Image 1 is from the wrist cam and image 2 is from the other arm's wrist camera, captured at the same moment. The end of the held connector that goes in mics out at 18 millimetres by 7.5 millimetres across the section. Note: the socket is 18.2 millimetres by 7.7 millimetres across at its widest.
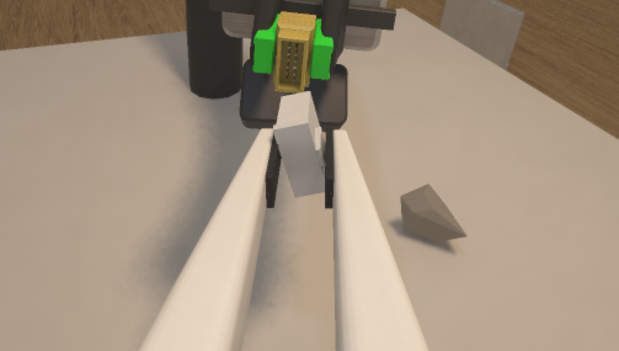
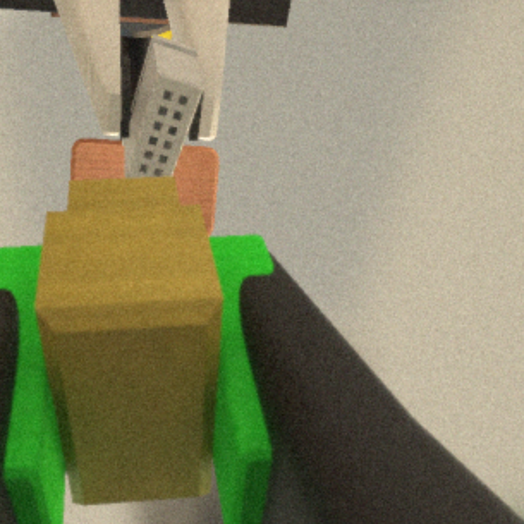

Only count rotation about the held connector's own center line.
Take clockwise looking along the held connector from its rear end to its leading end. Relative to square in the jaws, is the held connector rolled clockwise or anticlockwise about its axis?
anticlockwise
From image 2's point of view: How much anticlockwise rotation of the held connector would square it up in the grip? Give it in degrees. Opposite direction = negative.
14
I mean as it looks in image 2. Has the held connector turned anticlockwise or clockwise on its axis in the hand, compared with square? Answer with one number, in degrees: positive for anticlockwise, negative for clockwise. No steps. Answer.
-14
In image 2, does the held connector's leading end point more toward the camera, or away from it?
toward
